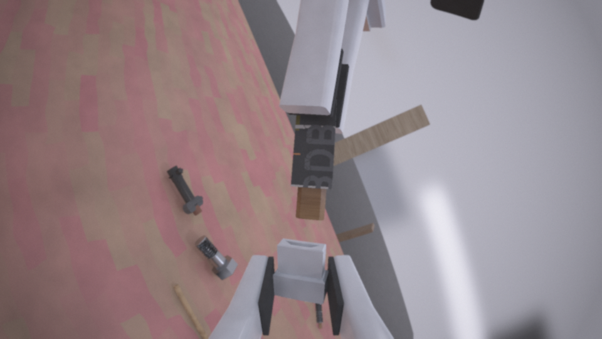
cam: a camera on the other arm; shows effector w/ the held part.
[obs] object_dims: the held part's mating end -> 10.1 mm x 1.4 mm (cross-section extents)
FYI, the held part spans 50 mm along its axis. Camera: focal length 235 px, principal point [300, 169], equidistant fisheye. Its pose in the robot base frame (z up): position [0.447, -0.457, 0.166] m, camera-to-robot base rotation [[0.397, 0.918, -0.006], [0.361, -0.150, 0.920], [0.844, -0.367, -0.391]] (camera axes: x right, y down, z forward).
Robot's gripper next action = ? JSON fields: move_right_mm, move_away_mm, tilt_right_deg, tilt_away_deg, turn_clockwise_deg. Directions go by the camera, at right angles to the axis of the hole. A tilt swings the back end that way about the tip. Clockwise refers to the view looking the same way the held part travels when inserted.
{"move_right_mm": -2.5, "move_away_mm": -0.2, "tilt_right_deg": -3, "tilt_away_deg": -14, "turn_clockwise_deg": 7}
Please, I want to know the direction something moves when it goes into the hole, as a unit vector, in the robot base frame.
[0.90, 0.00, -0.44]
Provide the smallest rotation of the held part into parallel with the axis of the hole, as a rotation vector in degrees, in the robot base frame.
[6, 1, 12]
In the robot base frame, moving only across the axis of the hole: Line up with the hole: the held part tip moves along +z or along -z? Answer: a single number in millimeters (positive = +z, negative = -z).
-2.1
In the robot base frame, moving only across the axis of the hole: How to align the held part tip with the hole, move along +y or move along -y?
-y
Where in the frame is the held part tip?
[309, 219]
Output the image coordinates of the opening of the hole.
[301, 244]
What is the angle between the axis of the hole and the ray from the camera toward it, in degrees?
62
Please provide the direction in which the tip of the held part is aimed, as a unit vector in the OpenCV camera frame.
[-0.07, 0.99, -0.07]
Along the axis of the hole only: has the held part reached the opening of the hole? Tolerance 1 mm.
No
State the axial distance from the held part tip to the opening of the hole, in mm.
9.8
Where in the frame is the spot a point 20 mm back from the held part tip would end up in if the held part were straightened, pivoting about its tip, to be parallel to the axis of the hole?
[310, 161]
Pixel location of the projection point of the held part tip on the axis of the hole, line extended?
[302, 219]
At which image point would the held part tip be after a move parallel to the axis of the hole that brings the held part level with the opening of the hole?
[308, 244]
